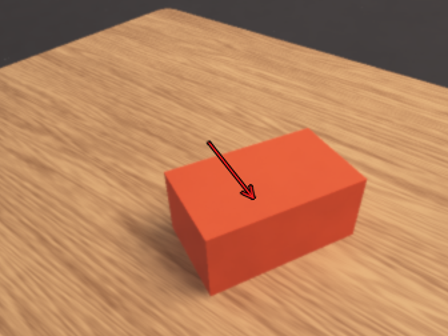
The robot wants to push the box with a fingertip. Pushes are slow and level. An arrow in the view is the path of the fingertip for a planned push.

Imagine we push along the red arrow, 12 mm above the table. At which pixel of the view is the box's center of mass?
(263, 204)

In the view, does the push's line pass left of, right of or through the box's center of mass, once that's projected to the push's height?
Through it

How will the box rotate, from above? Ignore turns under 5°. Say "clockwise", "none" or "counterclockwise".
none
